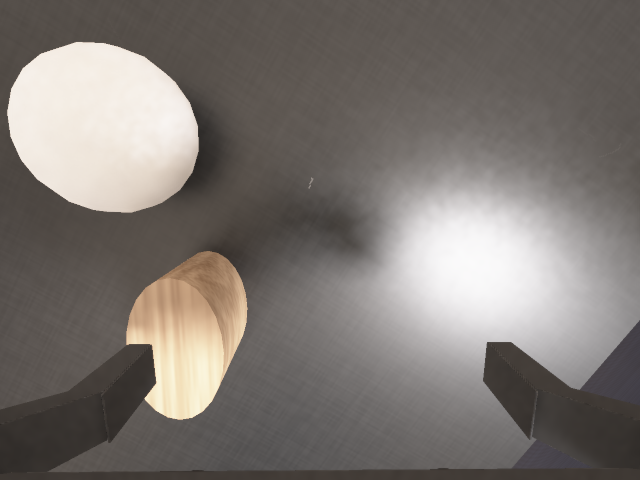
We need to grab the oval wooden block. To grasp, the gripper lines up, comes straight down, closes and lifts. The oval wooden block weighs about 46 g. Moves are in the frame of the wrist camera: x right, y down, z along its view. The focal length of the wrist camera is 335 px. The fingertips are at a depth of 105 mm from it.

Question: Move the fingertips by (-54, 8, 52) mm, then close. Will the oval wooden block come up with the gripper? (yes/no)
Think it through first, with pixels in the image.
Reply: Open fingertips: (94, 340) and (315, 338)
Their height above the table: 17 mm
Way in: clear.
The fingers overlap it by 27 mm from their tips.
Width at the pads: 36 mm
Once gripped, the pads press on it about 5° from head-on.
Weight: about 46 g
Center of mass: (195, 326), 9 mm horizontally from the middle of where it's gripped
The pads can hold that.
Answer: yes
